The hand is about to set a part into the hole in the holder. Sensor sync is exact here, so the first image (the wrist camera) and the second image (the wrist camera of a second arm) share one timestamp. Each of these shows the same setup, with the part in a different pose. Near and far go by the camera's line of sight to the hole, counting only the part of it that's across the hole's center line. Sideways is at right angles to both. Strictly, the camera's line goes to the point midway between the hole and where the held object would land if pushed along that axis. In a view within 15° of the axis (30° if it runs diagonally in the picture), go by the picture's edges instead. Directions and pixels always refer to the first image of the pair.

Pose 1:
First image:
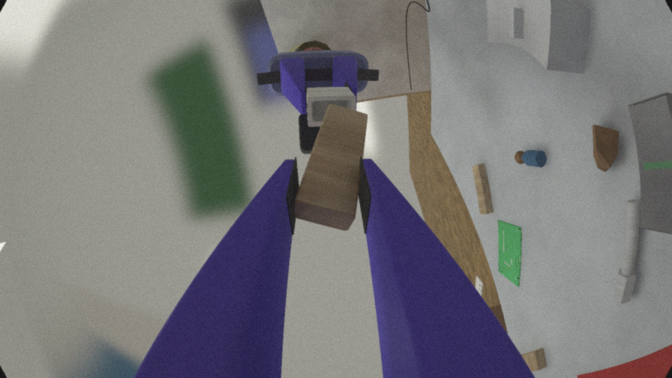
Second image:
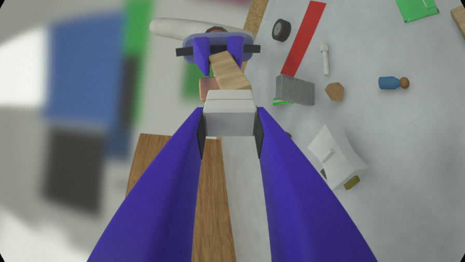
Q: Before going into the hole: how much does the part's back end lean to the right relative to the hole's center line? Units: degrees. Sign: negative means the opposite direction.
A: -20
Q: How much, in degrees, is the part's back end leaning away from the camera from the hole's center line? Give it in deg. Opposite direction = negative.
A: 7
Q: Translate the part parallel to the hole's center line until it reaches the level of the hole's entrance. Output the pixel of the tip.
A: (342, 109)
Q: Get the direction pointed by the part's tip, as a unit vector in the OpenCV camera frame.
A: [0.16, -0.76, 0.63]

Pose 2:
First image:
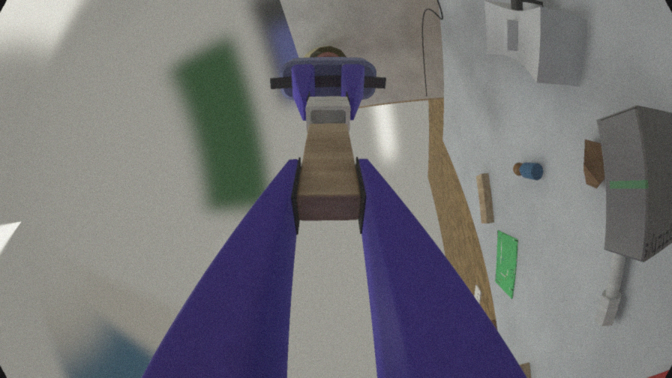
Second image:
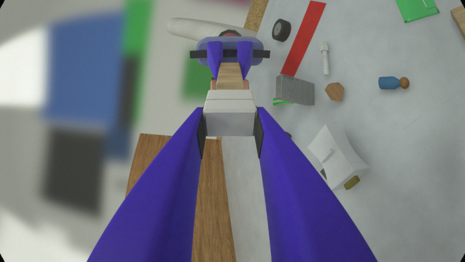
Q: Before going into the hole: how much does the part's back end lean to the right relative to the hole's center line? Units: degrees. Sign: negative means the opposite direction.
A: 0
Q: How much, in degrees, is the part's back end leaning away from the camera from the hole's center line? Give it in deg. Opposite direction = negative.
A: 0
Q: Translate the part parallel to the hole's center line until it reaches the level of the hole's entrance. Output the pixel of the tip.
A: (328, 119)
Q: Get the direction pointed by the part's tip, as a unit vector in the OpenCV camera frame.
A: [-0.03, -0.60, 0.80]

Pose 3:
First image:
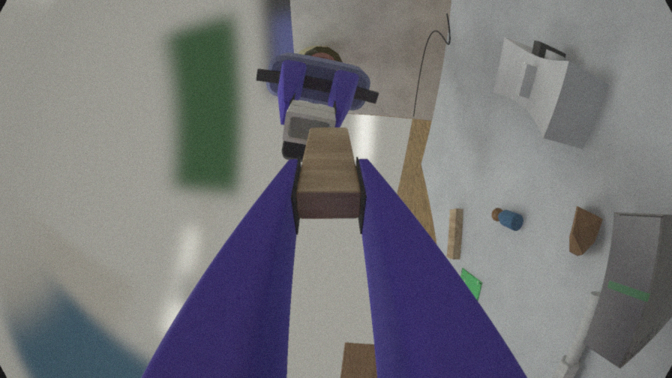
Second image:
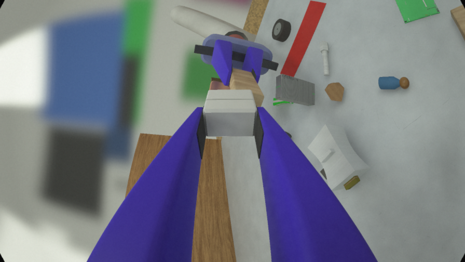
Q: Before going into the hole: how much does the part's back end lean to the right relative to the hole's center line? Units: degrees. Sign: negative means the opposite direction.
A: -1
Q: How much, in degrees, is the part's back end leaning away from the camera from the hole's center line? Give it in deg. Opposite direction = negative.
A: -3
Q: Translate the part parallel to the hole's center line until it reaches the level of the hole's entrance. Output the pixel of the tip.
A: (328, 135)
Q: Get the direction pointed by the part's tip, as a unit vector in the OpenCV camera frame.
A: [-0.02, -0.55, 0.83]

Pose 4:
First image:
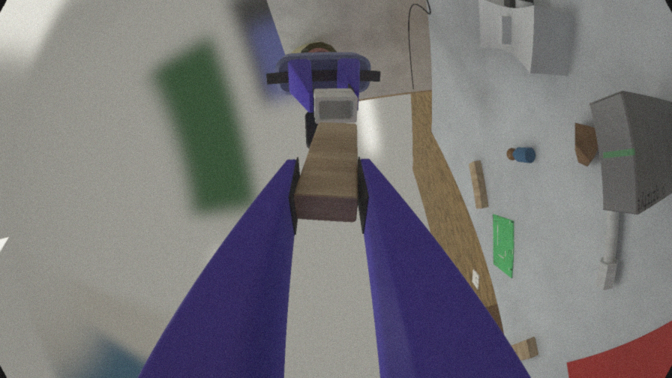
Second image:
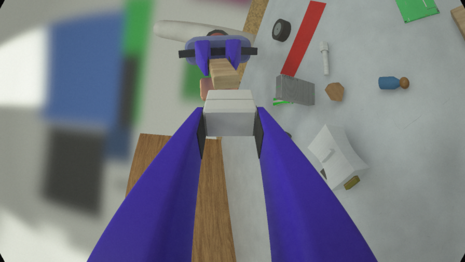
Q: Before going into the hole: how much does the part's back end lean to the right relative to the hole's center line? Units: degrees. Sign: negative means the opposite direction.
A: -10
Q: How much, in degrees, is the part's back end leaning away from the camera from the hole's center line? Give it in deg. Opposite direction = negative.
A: -3
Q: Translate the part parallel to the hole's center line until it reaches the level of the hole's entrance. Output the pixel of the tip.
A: (332, 115)
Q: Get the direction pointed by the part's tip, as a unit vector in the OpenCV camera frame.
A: [0.07, -0.61, 0.79]

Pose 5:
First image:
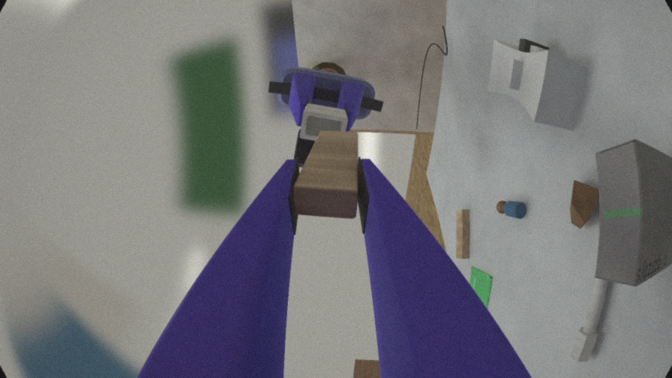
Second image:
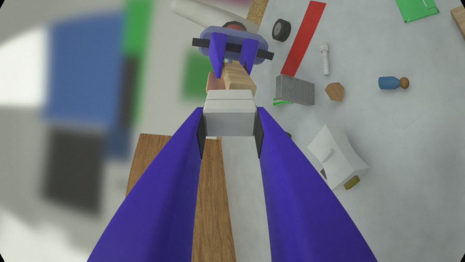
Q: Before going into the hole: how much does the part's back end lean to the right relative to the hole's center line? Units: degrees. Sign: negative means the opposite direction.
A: -6
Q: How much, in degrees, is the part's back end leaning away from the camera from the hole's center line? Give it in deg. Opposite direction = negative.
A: -1
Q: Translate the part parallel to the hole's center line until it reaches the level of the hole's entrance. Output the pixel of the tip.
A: (337, 131)
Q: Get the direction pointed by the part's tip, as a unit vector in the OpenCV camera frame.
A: [0.08, -0.51, 0.86]

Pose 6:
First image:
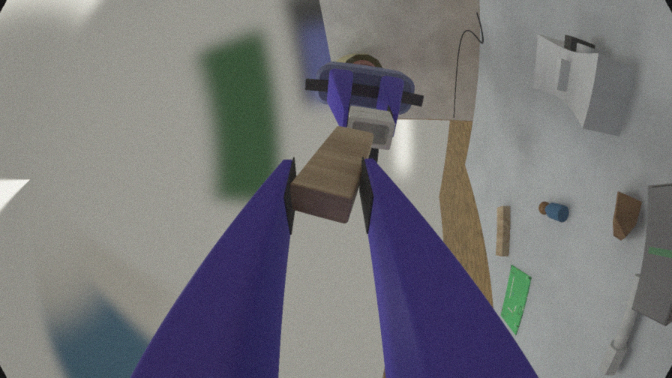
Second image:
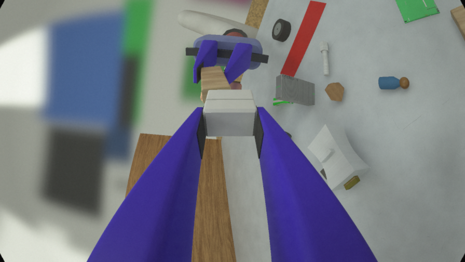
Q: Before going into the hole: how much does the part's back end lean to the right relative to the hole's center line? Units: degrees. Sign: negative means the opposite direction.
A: -9
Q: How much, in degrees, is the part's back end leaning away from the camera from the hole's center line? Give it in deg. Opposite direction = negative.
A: -3
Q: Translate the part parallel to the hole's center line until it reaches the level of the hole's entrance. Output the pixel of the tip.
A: (354, 131)
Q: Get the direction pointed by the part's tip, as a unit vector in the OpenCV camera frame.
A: [0.25, -0.53, 0.81]
